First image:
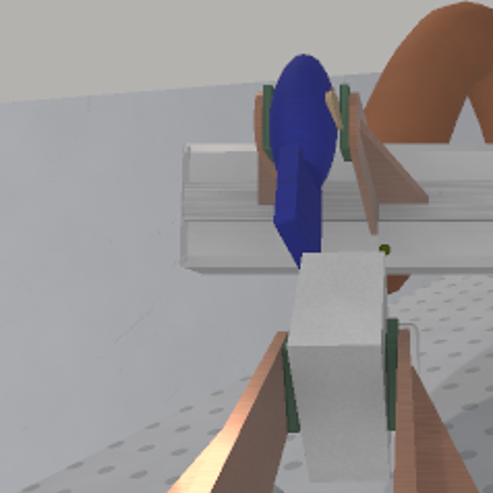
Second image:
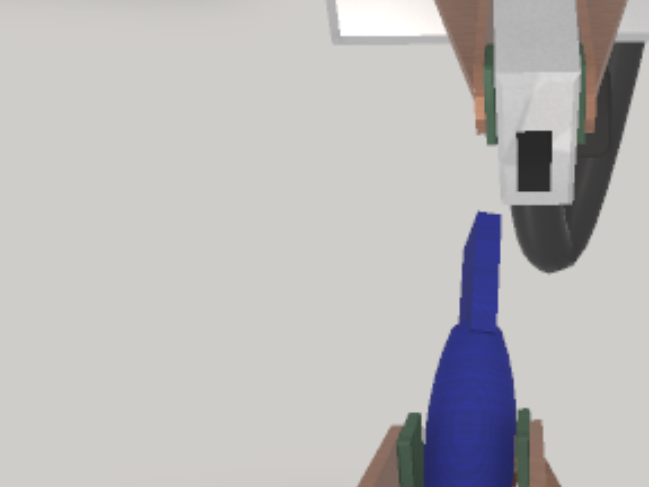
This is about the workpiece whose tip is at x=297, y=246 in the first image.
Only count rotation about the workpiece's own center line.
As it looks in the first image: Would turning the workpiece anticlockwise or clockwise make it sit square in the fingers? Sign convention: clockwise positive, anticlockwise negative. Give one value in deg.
15
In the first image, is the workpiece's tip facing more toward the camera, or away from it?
Toward
